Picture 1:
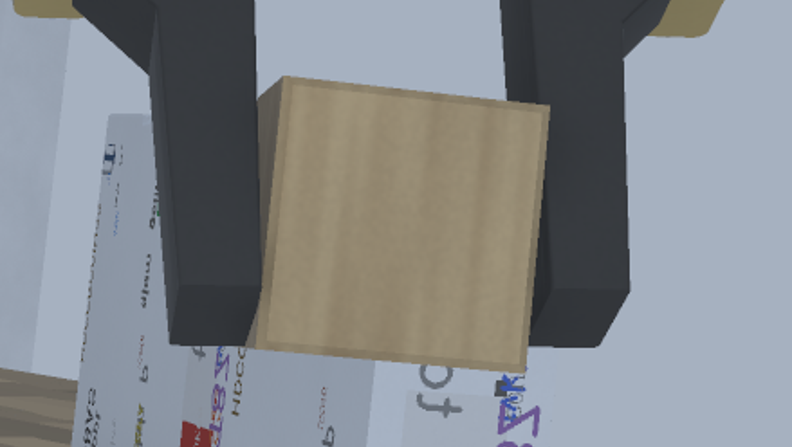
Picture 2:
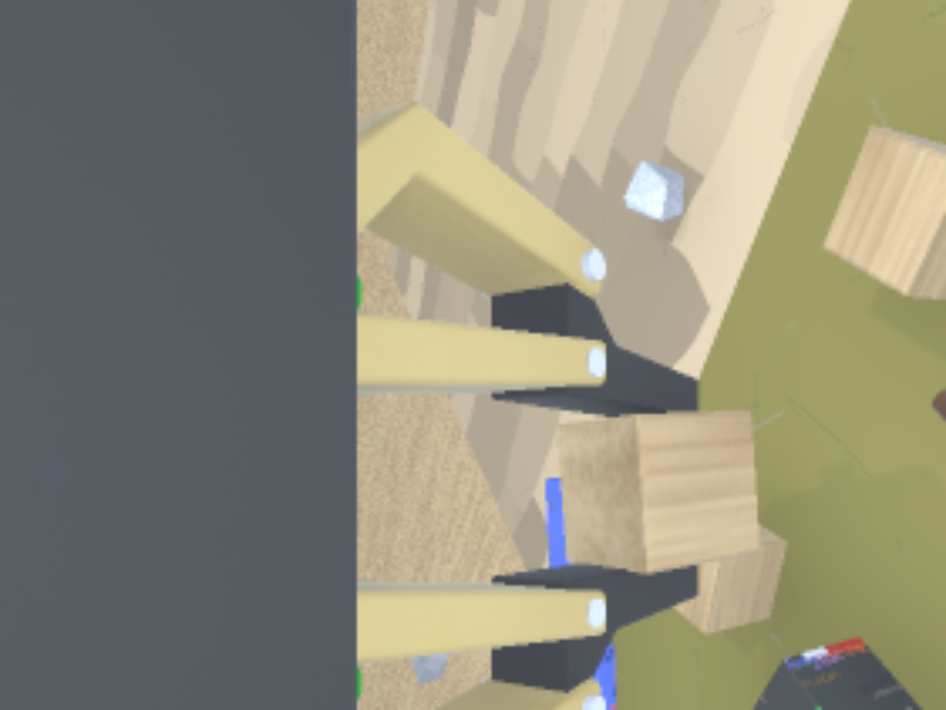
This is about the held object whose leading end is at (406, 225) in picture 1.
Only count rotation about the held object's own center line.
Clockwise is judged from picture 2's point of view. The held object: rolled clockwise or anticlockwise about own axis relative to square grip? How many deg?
5 degrees anticlockwise
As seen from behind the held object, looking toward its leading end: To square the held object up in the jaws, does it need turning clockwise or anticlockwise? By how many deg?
5 degrees clockwise
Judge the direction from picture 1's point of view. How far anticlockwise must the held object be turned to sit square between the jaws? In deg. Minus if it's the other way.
5
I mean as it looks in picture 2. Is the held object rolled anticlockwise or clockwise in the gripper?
anticlockwise
